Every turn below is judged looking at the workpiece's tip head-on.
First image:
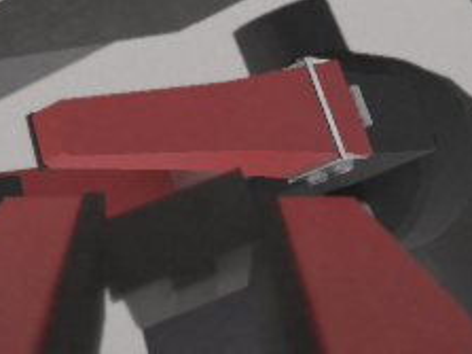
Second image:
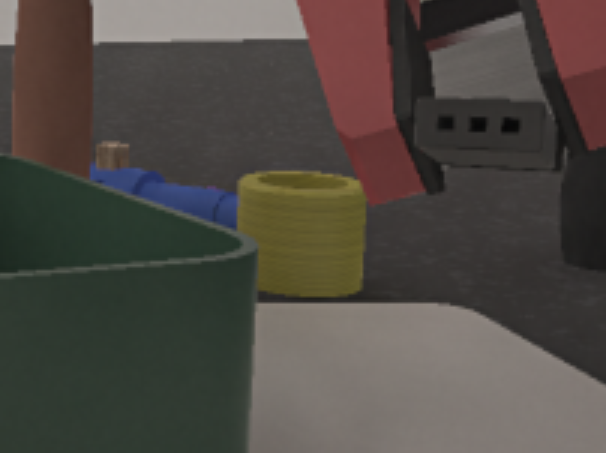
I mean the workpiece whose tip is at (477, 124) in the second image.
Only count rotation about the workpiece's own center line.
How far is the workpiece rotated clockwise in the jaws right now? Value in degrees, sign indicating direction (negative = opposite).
20.3
